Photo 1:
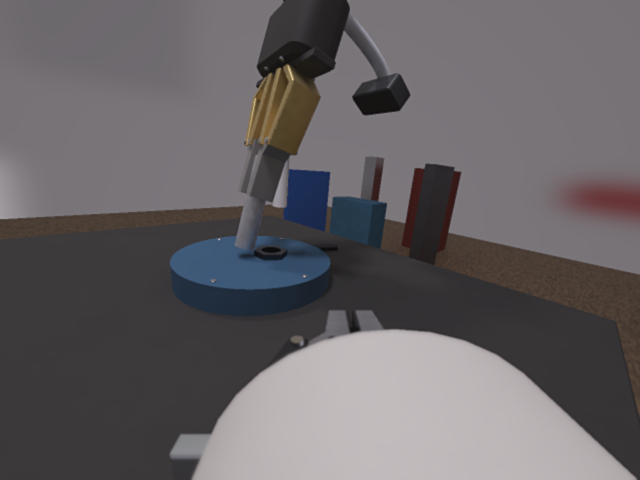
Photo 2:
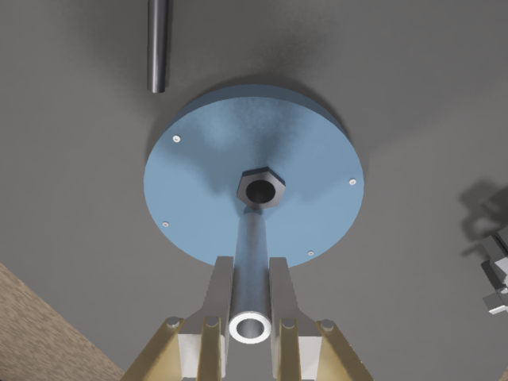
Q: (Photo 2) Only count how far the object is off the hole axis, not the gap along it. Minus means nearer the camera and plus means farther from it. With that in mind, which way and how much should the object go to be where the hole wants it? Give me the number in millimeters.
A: -26 mm

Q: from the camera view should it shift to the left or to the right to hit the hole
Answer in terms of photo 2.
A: to the right

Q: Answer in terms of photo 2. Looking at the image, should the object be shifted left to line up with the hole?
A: No

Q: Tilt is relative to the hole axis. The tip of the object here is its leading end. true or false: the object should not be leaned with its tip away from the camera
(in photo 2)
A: true

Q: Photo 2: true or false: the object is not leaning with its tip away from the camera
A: false
